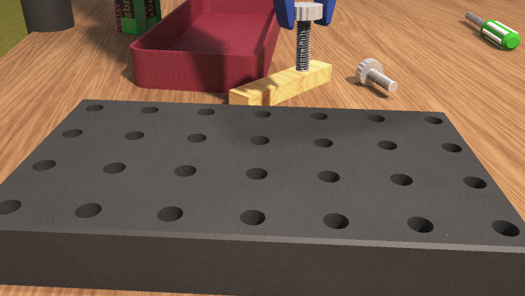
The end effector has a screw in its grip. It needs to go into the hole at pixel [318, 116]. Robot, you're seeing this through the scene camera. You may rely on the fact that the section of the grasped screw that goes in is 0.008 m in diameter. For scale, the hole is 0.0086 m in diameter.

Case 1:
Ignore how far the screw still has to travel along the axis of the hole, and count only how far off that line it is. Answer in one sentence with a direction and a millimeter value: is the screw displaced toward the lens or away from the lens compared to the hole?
It is displaced 38.3 mm away from the lens.
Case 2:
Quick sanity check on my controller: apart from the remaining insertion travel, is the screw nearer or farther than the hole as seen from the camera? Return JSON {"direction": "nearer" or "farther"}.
{"direction": "farther"}
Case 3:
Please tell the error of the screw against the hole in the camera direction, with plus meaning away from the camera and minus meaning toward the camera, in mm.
+38.3 mm
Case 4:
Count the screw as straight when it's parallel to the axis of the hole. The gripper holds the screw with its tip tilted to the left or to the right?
The tip is tilted to the right.
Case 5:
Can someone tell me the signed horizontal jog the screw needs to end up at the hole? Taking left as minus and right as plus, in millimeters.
+10.4 mm
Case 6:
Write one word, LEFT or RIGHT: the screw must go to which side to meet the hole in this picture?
RIGHT
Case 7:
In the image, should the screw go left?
No
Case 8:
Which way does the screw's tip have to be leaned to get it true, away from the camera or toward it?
Away
